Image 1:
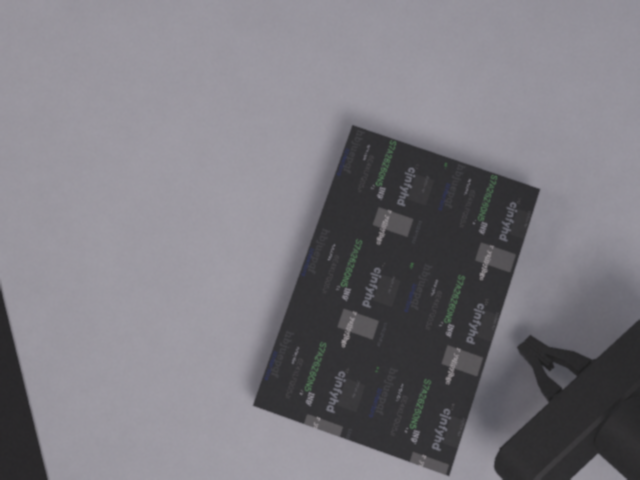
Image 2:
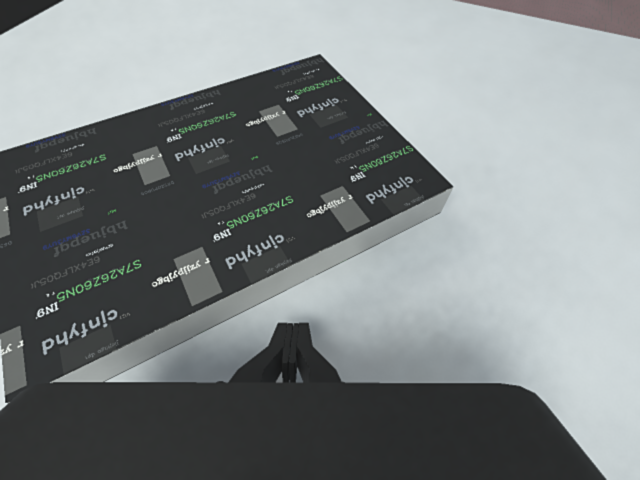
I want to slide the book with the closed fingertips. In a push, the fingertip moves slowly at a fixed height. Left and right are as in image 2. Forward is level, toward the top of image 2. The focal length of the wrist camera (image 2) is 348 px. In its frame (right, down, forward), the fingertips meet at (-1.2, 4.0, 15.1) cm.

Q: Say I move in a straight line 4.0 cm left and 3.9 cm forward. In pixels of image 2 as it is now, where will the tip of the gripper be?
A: (215, 254)

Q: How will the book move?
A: It slides, and turns clockwise by about 10° (seen from above).

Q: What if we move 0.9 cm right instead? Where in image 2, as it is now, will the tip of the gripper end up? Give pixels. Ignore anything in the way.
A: (314, 332)

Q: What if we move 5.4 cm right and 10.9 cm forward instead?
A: (389, 154)

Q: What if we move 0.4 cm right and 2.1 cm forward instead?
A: (304, 288)
